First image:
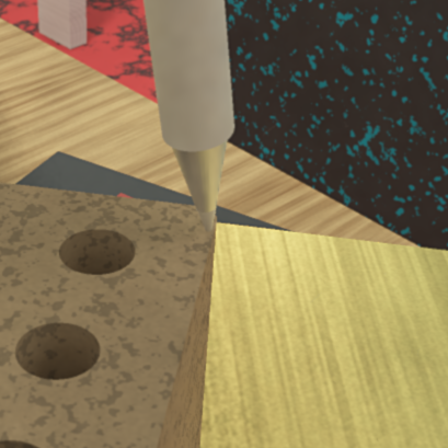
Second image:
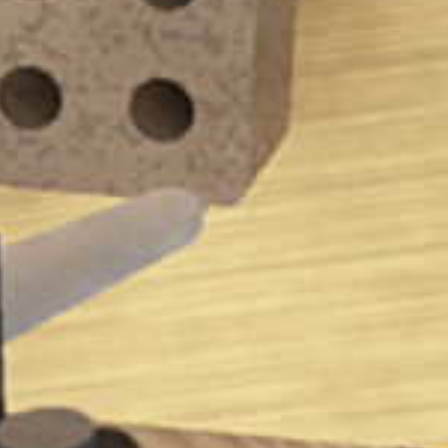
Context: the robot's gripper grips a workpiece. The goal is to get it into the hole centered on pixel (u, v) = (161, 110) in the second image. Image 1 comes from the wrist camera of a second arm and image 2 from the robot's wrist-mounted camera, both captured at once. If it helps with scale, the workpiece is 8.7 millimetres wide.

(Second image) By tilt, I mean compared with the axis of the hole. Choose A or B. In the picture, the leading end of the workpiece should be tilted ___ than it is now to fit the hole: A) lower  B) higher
B
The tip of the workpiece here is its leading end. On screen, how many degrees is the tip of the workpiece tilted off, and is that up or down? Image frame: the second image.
8°, down
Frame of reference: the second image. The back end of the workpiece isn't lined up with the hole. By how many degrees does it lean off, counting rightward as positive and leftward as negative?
-5°
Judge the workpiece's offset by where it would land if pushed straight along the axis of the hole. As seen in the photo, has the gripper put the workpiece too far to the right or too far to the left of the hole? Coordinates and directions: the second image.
It has put it too far to the right.
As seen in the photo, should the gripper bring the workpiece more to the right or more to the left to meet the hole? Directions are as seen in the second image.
It should bring it more to the left.
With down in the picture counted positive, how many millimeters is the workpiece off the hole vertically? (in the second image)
13.8 mm
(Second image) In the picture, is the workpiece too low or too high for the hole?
It's too low in the picture.
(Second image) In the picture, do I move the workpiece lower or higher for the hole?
Move it higher in the picture.
